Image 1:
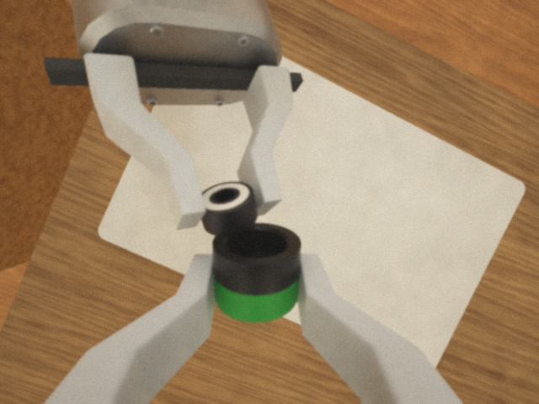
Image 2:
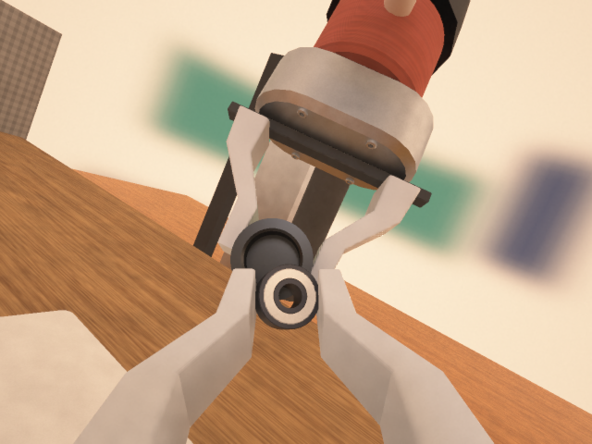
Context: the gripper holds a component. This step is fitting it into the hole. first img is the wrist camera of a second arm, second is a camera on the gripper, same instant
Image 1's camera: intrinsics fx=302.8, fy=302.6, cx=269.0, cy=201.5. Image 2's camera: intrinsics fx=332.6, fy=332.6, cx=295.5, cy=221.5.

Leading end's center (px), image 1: [230, 218]
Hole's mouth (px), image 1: [257, 240]
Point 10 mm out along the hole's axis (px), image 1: [257, 216]
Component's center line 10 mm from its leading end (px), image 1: [225, 197]
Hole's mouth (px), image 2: [271, 258]
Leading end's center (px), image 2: [282, 298]
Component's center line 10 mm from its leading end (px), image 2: [289, 295]
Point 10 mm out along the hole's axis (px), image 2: [271, 256]
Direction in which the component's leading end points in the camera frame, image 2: [-0.28, 0.30, 0.91]
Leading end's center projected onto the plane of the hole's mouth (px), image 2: [283, 298]
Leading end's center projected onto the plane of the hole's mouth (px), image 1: [230, 226]
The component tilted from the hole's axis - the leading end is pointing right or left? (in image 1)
Right
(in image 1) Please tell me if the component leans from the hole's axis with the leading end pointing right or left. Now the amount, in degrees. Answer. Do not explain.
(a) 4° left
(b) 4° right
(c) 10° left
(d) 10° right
d
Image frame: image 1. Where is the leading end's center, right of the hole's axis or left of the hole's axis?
Left
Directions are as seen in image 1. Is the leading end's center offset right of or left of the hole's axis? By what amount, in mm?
10.2 mm left
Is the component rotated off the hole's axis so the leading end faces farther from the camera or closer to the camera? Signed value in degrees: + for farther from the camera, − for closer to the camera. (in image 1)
12
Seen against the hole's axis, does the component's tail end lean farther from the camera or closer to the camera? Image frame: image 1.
Closer
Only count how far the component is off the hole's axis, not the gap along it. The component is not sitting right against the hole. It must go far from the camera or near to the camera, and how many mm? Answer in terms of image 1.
Near to the camera, by 12.6 mm.
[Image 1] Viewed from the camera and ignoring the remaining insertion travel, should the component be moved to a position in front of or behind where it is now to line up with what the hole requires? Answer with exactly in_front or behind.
in_front
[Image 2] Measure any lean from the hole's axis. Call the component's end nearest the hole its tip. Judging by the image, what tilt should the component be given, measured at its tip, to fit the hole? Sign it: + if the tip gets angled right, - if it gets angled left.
14°
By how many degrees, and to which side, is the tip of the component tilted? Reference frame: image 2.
14° to the left
